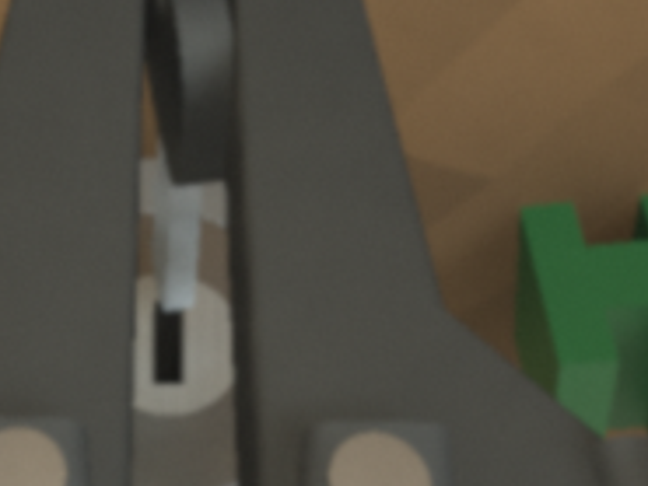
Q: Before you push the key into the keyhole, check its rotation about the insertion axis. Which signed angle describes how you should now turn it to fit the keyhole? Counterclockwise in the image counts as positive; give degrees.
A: -10.5°
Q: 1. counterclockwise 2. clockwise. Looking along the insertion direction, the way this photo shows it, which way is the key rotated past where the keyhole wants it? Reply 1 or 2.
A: 1
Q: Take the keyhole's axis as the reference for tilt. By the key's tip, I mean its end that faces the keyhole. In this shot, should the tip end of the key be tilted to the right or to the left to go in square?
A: It should be tilted to the left.
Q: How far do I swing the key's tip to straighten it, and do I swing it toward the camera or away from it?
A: 1.9°, away from the camera
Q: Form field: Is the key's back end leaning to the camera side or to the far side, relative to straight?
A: The back end leans 1.9° to the far side.
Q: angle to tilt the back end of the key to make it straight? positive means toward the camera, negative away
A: +1.9°
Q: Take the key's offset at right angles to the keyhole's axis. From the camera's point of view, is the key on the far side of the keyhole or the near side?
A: The far side
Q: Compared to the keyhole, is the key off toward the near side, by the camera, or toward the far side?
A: Toward the far side, 4.8 mm.
